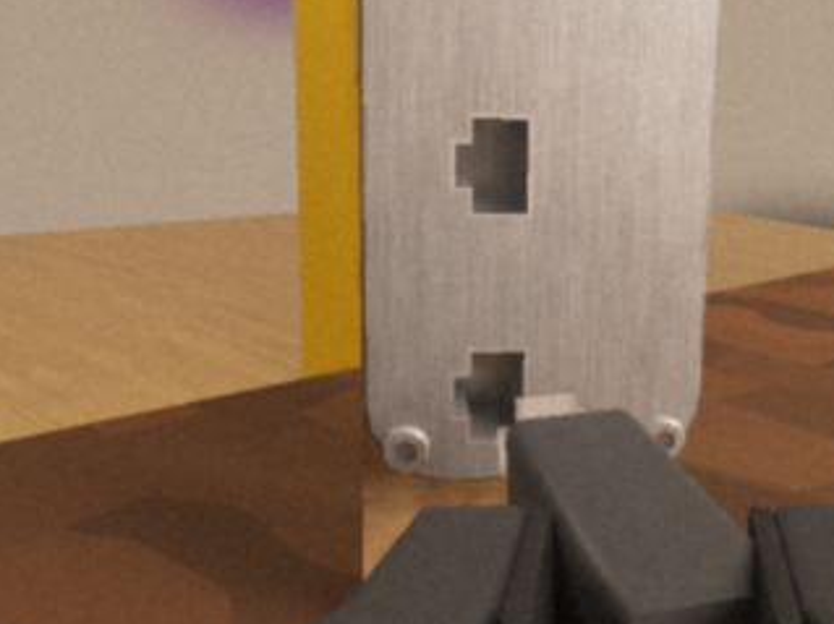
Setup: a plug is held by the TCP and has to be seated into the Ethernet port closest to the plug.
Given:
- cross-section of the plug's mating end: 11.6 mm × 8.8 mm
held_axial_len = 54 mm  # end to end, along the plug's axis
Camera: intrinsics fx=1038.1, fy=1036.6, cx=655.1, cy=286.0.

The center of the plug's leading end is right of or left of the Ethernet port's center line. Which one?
Right
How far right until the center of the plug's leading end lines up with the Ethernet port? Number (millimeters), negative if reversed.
-4
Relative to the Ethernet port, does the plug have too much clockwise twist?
No.
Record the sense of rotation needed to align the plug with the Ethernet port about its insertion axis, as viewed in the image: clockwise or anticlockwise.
clockwise
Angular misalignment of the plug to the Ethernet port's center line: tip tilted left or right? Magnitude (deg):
Left, 4 degrees
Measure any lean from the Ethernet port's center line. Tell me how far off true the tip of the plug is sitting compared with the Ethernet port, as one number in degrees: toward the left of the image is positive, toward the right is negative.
4°
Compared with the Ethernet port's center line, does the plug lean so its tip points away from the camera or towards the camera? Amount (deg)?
Away, 1 degree
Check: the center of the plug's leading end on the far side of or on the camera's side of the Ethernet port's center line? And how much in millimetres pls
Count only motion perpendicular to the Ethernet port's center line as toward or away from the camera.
Far side, 2 mm
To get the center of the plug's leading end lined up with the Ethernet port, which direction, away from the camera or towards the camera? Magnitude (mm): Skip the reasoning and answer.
Towards, 2 mm
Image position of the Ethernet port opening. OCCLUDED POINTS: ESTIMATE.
(497, 395)
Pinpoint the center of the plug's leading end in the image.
(544, 442)
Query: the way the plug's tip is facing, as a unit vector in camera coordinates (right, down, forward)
[-0.30, -0.17, 0.94]
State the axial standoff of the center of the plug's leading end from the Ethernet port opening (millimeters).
17 mm
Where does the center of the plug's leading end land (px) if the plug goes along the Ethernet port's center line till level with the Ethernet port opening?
(527, 399)
